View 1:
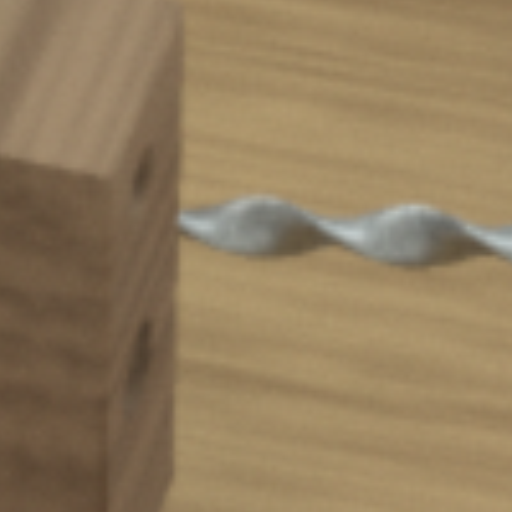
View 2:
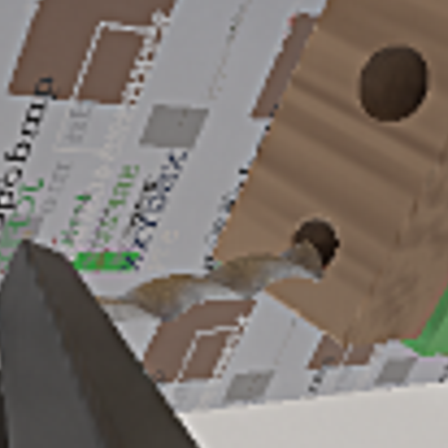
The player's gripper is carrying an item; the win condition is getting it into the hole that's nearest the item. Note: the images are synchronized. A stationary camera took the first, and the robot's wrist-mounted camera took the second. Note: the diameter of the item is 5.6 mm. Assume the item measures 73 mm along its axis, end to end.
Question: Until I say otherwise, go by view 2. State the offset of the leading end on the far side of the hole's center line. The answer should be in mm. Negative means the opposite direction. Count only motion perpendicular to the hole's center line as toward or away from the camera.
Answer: -3.3
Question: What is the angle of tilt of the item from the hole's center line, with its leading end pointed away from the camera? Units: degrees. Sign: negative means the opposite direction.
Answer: -6
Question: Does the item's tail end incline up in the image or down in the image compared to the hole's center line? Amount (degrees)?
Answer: 8 degrees down
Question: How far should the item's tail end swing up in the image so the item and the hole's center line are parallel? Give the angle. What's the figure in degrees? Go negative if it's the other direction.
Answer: 8
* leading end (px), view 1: [186, 223]
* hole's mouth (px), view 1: [141, 184]
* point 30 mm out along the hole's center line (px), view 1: [467, 251]
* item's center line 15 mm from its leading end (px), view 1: [348, 232]
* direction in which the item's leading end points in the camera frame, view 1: [-0.94, -0.01, 0.34]
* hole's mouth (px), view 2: [313, 244]
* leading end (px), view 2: [312, 260]
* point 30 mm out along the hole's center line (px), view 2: [169, 247]
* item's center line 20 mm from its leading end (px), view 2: [205, 288]
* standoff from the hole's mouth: 5.3 mm
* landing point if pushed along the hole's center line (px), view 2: [335, 259]
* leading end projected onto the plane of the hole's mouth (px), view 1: [129, 211]
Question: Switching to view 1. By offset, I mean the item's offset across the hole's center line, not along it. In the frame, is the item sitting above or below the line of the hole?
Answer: Below
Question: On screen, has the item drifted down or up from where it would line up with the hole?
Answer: Down
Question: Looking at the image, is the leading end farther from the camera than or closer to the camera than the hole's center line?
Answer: closer
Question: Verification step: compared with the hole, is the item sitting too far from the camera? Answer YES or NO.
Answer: NO
